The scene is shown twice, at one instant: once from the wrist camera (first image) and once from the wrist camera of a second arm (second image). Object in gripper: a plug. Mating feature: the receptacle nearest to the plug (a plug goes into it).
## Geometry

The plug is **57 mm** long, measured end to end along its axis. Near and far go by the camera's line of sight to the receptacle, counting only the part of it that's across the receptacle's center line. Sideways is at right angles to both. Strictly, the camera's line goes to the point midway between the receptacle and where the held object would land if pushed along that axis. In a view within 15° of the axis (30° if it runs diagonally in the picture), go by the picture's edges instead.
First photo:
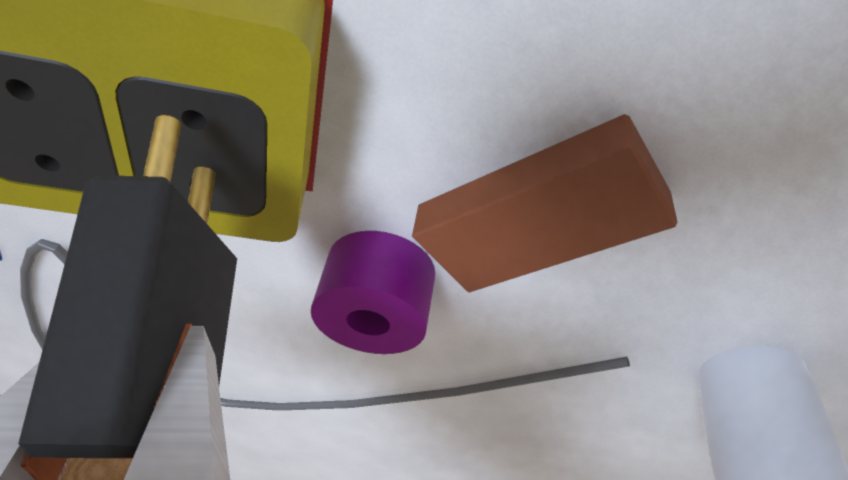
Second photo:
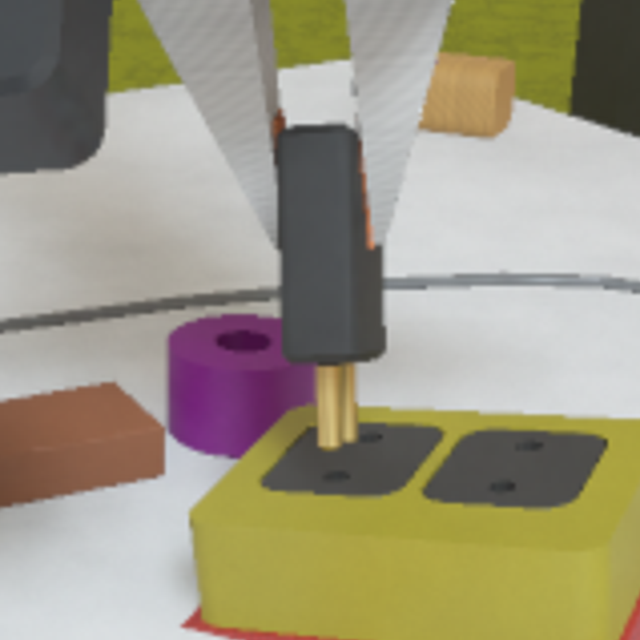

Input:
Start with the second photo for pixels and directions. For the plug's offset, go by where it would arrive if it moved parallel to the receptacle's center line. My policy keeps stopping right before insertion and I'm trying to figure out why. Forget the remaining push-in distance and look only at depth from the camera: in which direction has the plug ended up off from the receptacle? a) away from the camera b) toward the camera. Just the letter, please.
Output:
b
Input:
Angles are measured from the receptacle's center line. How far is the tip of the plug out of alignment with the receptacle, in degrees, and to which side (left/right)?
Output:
4 degrees, left
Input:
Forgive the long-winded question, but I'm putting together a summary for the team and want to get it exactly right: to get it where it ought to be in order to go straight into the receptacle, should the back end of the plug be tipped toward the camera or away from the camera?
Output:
Toward
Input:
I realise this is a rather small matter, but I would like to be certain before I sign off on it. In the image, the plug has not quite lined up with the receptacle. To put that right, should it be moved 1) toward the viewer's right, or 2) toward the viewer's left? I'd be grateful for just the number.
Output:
1
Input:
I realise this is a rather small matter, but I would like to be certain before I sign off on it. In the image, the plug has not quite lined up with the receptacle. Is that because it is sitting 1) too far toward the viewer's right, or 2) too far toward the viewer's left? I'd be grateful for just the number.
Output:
2
